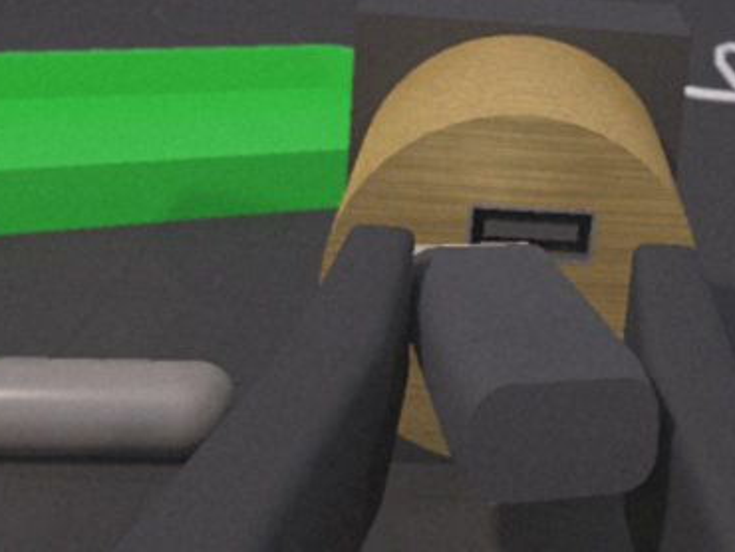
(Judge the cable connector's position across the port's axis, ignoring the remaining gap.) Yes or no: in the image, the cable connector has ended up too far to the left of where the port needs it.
Yes

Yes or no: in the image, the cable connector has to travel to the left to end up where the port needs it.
No

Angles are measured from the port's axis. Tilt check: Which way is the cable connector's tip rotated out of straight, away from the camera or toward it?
The tip is rotated 10.2° away from the camera.

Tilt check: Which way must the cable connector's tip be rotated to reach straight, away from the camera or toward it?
The tip must be rotated 10.2° toward the camera.

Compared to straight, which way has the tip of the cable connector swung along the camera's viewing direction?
Away from the camera

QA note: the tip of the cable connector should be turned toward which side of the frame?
Right

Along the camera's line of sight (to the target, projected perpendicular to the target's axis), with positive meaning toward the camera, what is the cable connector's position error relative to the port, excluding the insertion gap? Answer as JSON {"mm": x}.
{"mm": -1}

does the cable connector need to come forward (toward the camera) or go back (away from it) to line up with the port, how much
forward, 1 mm

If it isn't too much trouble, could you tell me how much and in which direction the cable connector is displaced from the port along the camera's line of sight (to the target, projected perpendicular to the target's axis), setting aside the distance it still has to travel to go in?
1 mm away from the camera
